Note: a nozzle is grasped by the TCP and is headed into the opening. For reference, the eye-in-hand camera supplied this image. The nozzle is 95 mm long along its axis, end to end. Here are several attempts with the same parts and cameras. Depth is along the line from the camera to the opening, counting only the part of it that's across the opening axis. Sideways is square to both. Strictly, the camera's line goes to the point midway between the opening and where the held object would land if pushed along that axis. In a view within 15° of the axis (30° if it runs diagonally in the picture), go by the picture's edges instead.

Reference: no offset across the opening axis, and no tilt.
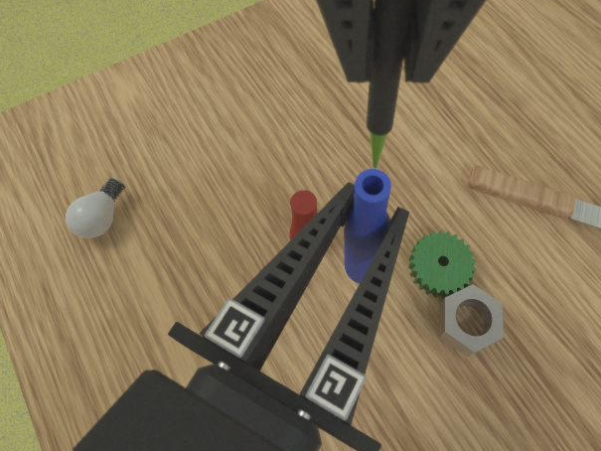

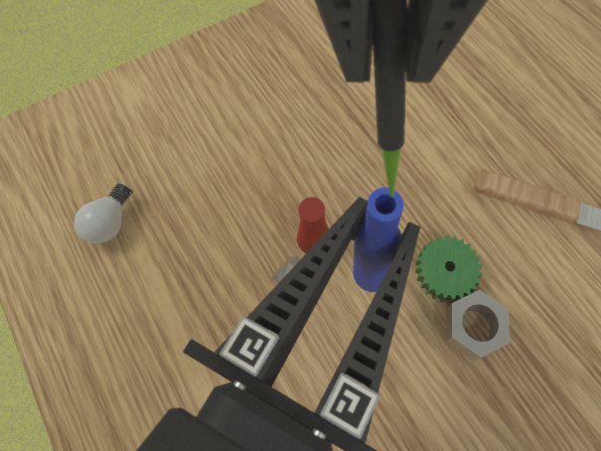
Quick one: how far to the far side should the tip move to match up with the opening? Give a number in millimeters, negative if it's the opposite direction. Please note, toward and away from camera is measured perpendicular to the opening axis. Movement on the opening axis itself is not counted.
4.9
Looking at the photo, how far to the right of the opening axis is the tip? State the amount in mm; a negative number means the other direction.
1.7
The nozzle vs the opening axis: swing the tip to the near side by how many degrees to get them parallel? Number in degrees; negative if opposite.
-11
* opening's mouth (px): x=385, y=204

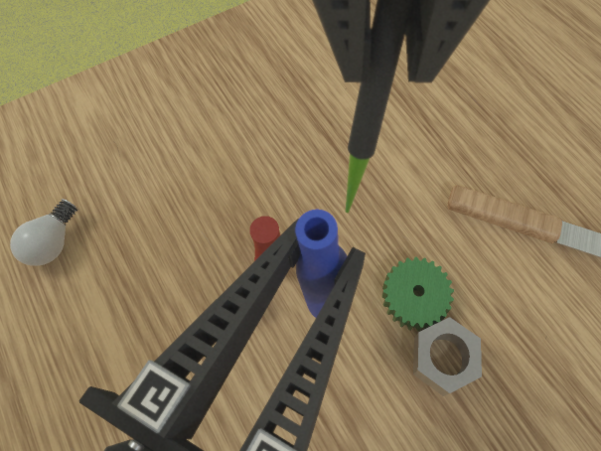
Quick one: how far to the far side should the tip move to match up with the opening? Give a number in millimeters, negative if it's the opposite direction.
-4.6
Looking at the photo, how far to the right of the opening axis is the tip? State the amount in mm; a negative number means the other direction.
11.3
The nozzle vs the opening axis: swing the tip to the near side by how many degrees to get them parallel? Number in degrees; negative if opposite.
-16
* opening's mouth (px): x=316, y=228

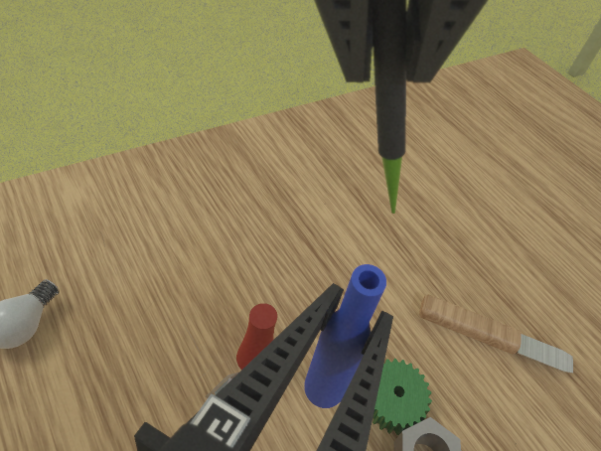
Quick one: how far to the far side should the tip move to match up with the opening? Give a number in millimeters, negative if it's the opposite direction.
-1.5
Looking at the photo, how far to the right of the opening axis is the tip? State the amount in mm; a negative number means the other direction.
-1.2
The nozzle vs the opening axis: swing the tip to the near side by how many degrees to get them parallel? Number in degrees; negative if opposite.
6
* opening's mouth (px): x=369, y=279

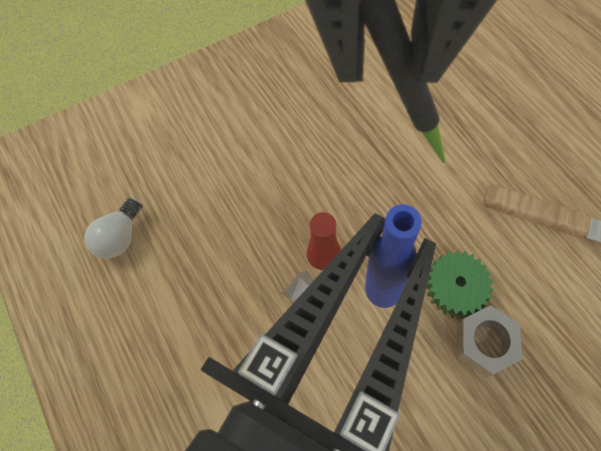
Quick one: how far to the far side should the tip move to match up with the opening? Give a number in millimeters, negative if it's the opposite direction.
-16.6
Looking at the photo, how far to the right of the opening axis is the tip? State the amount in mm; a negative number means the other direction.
7.4
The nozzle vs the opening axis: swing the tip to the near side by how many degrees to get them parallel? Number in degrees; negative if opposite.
7
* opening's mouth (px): x=403, y=221

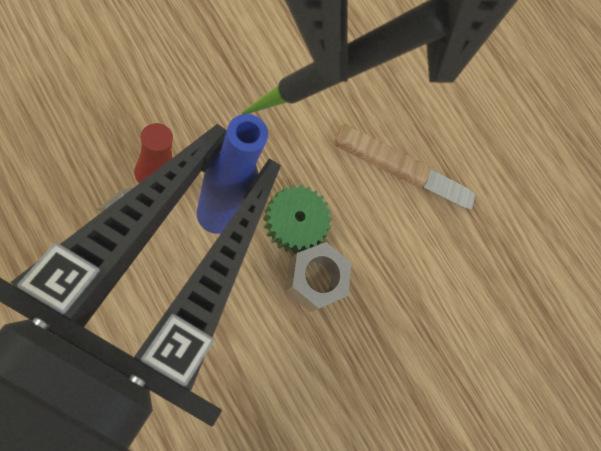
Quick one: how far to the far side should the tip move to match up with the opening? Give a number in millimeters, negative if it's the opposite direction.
-4.9
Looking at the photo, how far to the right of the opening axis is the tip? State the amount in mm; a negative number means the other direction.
-3.8
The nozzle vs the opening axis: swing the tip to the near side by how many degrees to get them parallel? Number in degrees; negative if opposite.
2
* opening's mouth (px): x=248, y=132

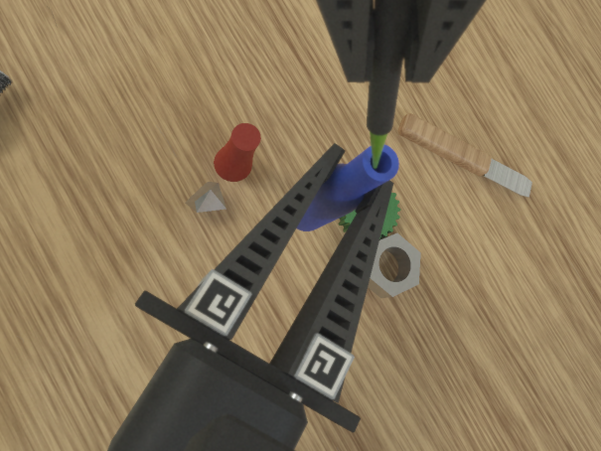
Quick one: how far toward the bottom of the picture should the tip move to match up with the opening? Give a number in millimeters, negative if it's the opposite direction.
-2.2
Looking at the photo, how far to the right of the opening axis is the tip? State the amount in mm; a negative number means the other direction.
-2.8
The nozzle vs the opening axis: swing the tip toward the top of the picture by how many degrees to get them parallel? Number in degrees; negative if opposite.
12
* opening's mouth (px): x=381, y=162

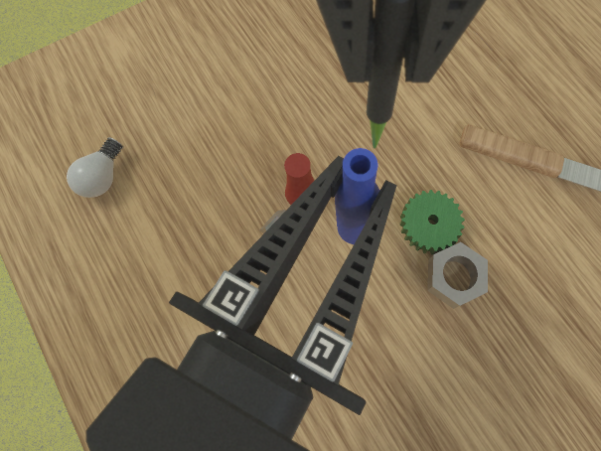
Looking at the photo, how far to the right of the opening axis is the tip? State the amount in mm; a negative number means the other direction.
5.0
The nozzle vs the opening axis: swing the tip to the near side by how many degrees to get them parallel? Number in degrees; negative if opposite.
0
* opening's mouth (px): x=360, y=164
